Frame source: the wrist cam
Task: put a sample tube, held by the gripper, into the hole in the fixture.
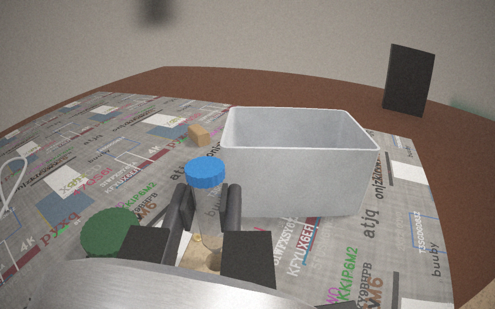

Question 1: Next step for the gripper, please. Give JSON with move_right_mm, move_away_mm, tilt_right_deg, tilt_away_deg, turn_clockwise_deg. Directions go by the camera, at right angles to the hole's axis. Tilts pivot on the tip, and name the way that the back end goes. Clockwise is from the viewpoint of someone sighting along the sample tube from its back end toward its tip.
{"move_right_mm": -0.1, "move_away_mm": -0.4, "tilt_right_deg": 0, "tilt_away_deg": 0, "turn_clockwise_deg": 0}
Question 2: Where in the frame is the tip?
(216, 252)
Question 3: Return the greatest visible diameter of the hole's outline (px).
25
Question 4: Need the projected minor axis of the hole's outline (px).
20
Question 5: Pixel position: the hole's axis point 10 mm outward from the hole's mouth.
(215, 251)
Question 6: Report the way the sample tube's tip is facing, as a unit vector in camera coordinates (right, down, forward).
[0.00, 0.86, 0.51]
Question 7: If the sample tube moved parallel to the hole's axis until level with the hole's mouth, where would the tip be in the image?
(217, 260)
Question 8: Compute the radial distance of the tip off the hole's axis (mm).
0.4
